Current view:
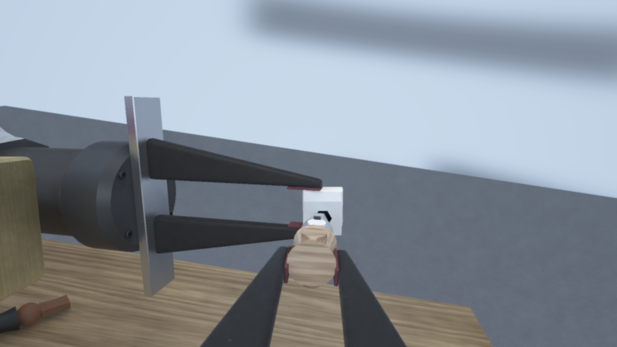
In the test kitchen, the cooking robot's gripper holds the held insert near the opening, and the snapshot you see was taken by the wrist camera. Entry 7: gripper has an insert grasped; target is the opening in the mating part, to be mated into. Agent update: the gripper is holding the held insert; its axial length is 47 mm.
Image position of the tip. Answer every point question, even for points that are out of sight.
(319, 220)

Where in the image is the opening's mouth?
(322, 218)

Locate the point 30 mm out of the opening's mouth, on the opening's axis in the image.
(323, 242)

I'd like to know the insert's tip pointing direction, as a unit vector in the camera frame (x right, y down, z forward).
[0.09, -0.20, 0.98]

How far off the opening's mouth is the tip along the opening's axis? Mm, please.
2.6 mm

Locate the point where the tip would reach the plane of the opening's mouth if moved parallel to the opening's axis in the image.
(319, 218)

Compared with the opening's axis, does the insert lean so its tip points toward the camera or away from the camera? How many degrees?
toward, 1°

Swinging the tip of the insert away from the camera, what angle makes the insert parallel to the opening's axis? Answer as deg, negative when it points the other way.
1

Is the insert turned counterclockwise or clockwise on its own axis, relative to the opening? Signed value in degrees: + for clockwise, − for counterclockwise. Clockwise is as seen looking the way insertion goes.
3
